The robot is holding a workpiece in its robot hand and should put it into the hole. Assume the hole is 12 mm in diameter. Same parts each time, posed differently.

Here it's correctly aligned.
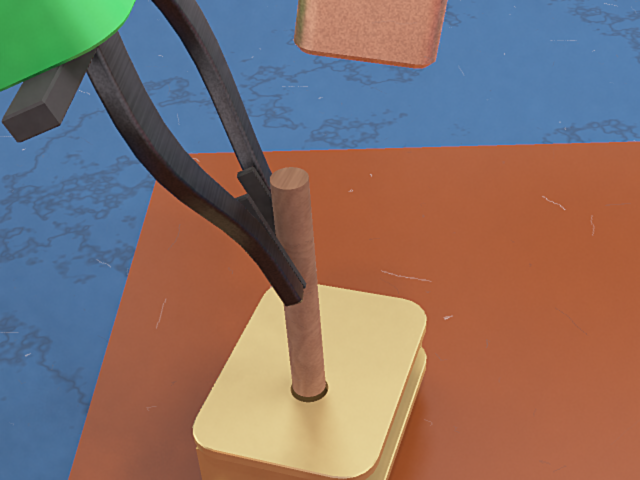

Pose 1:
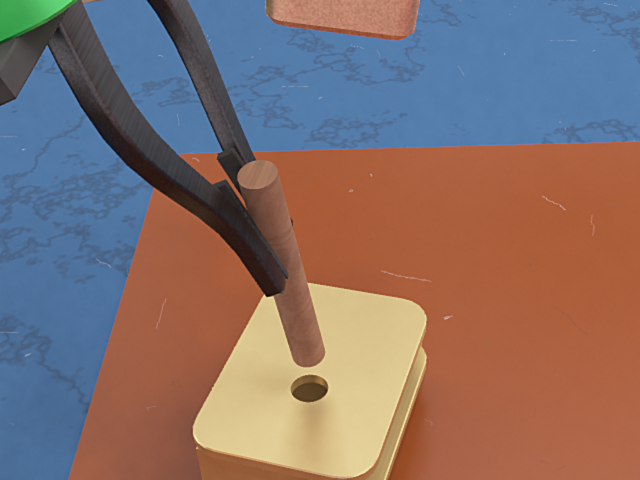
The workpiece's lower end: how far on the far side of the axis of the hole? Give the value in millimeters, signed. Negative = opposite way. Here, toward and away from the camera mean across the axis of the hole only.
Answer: 3.2
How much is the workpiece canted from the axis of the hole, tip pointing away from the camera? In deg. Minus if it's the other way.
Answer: 10
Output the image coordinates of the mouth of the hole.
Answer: [309, 388]
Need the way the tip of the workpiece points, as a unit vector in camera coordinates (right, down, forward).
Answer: [0.16, 0.66, 0.74]

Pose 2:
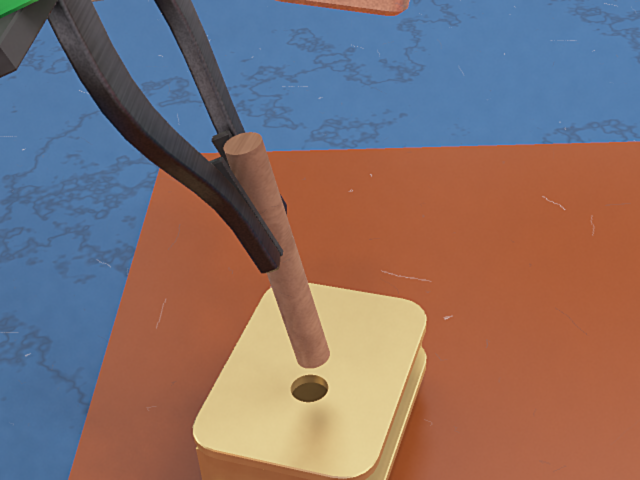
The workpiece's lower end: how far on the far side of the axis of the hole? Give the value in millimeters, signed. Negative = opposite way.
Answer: -0.4
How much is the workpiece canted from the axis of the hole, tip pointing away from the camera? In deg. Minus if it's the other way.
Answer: -1
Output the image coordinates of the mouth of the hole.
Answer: [309, 388]
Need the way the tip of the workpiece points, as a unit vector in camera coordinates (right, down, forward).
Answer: [0.23, 0.77, 0.59]

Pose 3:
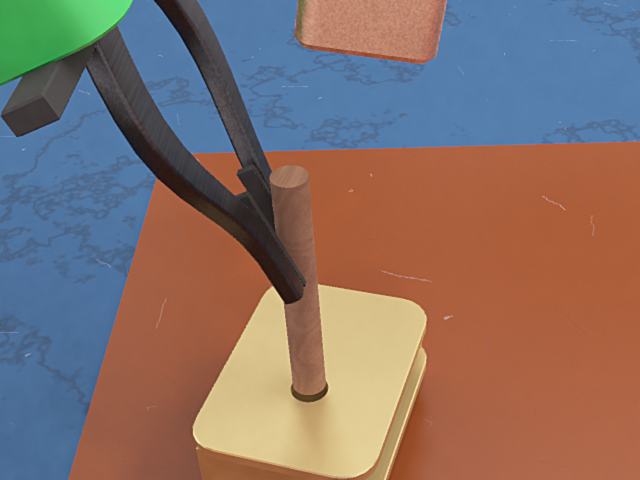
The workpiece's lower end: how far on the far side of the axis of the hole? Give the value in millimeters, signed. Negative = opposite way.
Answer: -0.1
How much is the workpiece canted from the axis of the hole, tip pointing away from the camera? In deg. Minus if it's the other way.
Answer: 0
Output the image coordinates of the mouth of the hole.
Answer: [309, 388]
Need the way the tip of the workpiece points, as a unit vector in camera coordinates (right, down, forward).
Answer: [0.06, 0.78, 0.62]

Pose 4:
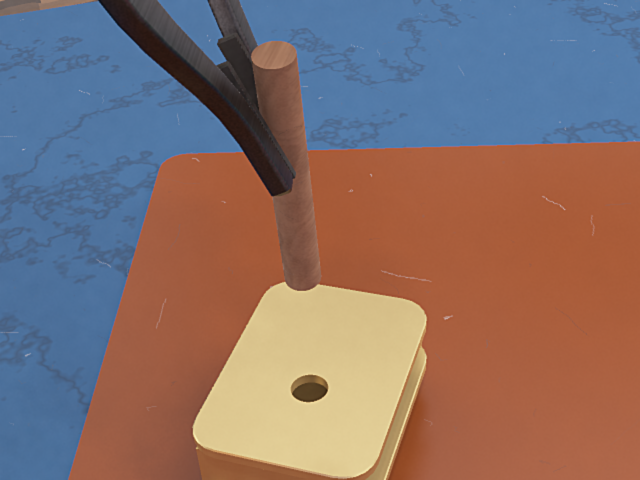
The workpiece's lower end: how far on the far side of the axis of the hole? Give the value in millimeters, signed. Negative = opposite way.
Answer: -2.7
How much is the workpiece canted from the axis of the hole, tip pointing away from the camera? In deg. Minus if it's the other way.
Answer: 9
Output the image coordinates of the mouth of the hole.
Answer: [309, 388]
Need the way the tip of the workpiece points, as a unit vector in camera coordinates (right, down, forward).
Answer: [0.07, 0.67, 0.74]

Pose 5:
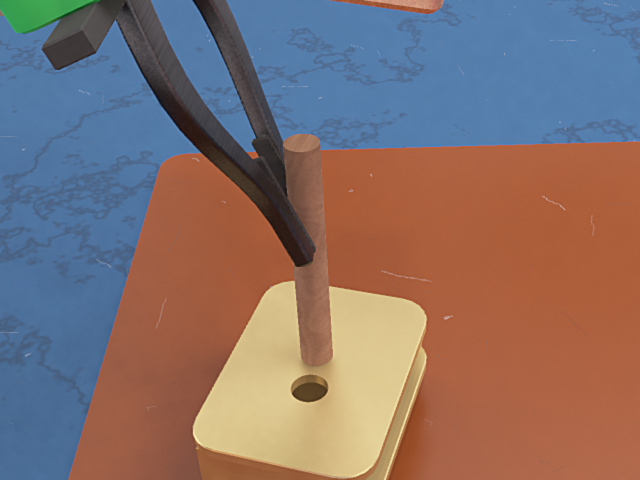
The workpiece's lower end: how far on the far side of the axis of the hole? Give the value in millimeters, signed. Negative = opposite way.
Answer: 14.0
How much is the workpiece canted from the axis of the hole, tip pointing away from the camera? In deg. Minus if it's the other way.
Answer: -4
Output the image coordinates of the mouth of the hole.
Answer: [309, 388]
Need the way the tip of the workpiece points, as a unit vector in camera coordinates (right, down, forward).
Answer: [0.05, 0.82, 0.56]

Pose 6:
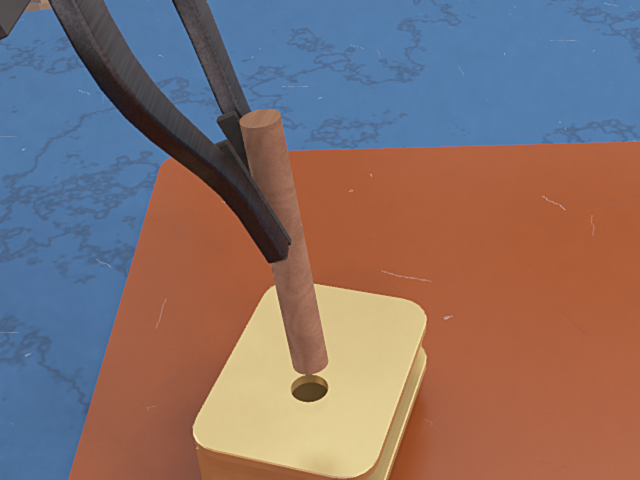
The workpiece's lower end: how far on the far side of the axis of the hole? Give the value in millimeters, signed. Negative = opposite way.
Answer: -14.5
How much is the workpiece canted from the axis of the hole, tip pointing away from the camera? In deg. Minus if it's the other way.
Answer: -6
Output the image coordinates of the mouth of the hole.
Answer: [309, 388]
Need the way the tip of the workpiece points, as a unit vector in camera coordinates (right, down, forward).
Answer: [0.16, 0.84, 0.53]

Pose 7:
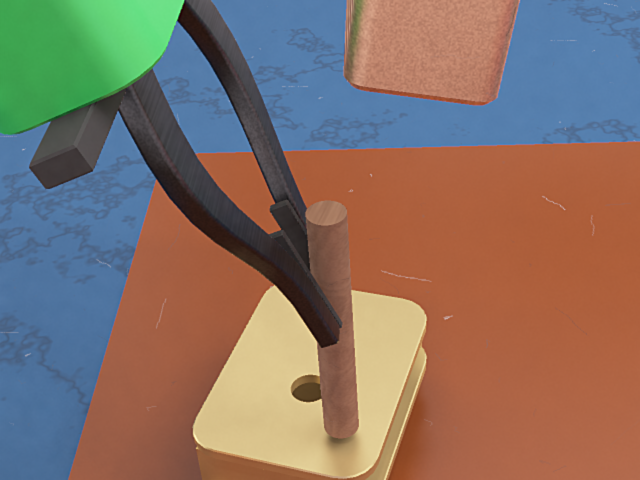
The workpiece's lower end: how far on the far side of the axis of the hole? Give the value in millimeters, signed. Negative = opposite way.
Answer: -19.7
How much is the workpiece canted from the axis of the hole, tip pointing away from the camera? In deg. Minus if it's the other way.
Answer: 0
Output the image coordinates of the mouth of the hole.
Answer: [309, 388]
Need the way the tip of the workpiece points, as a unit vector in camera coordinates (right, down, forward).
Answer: [0.06, 0.79, 0.62]
